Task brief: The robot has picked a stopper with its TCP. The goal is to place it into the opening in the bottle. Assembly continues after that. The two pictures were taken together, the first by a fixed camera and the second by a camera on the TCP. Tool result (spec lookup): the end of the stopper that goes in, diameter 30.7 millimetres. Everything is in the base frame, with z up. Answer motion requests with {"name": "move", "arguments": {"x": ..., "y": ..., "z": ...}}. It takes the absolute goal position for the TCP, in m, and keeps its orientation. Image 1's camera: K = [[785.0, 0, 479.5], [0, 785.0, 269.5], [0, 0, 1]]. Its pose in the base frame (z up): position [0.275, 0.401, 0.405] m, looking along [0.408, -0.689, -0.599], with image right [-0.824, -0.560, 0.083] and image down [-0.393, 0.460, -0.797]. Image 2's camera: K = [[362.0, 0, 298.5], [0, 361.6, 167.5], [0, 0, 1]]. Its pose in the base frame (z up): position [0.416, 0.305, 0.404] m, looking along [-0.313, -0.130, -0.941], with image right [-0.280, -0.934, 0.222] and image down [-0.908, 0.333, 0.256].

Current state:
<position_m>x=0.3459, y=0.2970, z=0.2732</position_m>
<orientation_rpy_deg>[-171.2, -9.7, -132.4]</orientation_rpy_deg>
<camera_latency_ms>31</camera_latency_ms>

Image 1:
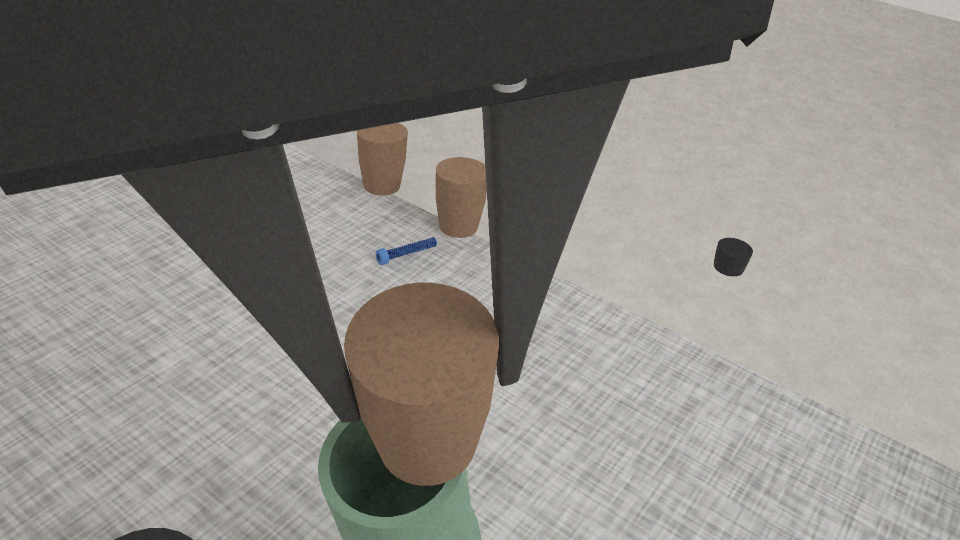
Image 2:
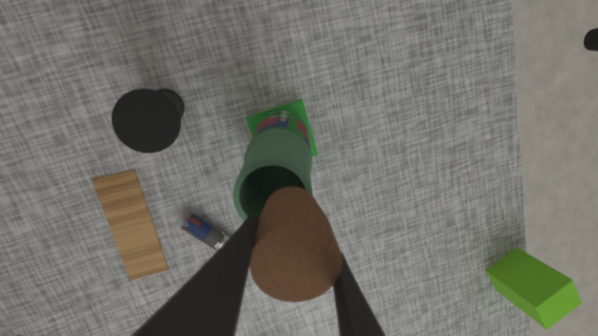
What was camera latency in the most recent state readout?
31 ms

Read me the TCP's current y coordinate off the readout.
0.2970 m
